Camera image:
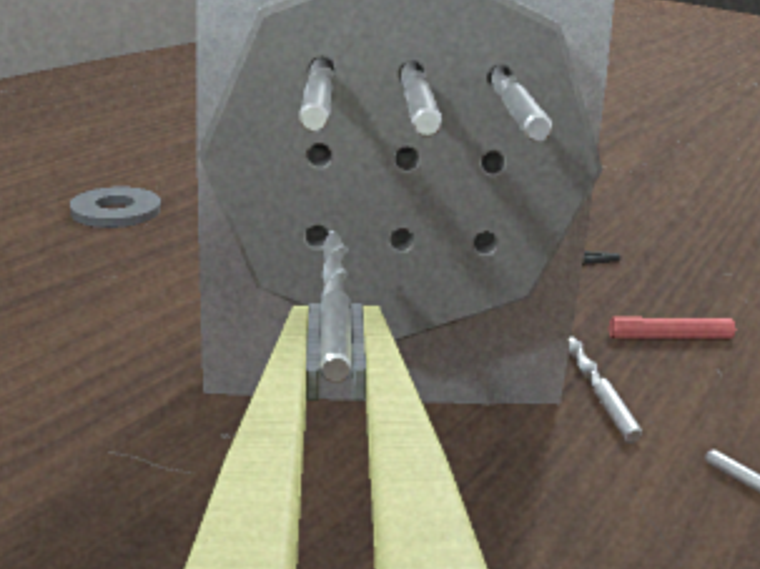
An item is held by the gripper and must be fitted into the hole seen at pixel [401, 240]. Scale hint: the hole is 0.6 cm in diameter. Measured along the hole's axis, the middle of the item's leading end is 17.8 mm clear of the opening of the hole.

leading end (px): (335, 241)
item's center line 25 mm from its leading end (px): (335, 282)
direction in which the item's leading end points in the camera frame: [0.00, -0.31, 0.95]
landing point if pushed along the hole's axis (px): (337, 214)
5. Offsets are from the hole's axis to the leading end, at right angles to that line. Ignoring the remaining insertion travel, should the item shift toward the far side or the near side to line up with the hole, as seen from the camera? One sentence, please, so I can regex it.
It should shift toward the far side.
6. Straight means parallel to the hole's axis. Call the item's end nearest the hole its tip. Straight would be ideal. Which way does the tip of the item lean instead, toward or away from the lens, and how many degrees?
Away from the lens, 2°
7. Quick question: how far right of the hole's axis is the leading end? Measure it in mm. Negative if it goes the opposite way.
-16
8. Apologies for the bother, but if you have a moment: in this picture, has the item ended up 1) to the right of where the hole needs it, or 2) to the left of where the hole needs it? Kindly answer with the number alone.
2
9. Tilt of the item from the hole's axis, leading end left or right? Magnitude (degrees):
left, 1°
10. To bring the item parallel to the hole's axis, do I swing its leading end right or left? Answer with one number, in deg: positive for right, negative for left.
+1
